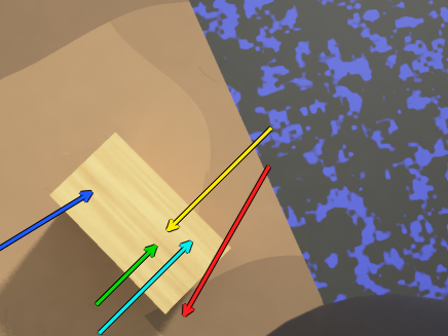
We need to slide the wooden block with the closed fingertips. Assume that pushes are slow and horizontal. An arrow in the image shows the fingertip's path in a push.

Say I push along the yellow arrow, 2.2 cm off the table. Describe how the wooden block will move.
It slides, and turns clockwise by about 20° (seen from above).
